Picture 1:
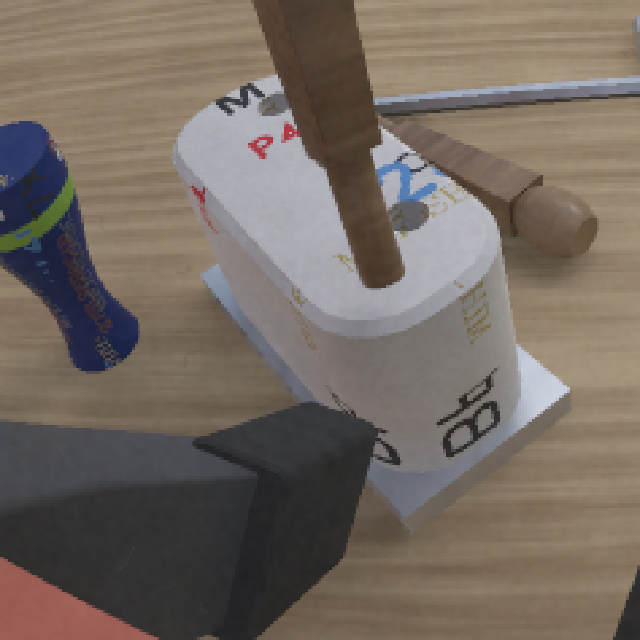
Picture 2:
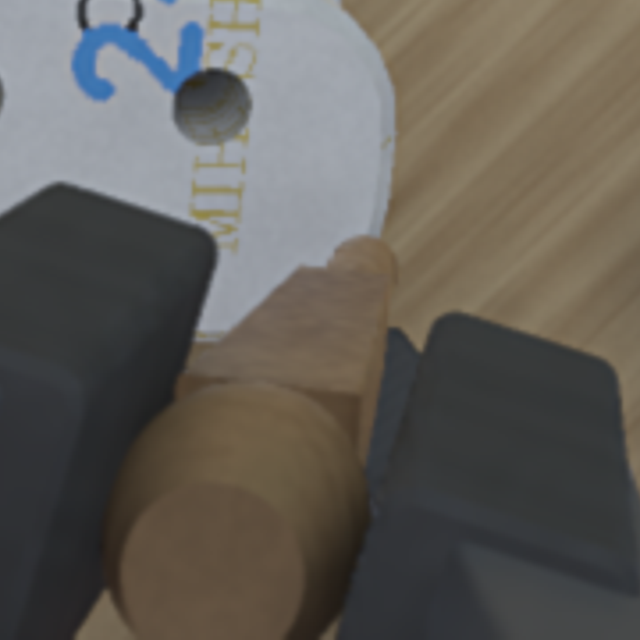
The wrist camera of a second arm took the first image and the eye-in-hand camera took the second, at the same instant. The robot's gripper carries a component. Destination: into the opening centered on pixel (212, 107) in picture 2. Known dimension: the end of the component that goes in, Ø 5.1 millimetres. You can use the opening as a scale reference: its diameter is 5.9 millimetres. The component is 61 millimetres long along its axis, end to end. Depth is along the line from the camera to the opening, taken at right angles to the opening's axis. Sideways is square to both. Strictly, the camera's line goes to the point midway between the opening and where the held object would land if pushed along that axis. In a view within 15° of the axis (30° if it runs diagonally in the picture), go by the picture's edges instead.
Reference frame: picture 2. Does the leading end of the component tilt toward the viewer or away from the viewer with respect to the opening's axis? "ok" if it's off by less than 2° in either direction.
away
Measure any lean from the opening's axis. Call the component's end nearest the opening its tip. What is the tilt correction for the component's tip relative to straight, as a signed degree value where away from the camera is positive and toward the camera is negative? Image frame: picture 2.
-17°
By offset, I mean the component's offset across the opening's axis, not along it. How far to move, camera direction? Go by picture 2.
14.8 mm toward the camera.
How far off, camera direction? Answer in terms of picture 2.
14.8 mm too far from the camera.
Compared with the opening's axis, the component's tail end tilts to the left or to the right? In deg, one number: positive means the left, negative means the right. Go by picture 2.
+12
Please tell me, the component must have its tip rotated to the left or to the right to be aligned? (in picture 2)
To the left.
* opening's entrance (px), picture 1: (406, 215)
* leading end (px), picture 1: (384, 277)
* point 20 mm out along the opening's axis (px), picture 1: (376, 87)
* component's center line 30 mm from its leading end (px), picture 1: (306, 15)
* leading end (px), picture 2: (364, 270)
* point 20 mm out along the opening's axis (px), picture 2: (257, 192)
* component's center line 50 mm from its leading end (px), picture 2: (255, 488)
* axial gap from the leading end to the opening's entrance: 5.3 mm
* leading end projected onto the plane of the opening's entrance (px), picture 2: (348, 245)
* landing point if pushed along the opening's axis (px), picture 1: (393, 308)
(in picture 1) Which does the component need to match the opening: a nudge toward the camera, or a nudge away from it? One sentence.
It needs a nudge away from the camera.
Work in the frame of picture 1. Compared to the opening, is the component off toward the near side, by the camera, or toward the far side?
Toward the near side, 14.5 mm.
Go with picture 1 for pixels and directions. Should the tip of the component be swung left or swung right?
It should be swung left.
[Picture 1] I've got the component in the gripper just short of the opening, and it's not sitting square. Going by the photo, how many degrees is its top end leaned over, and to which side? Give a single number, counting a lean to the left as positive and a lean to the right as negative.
2°
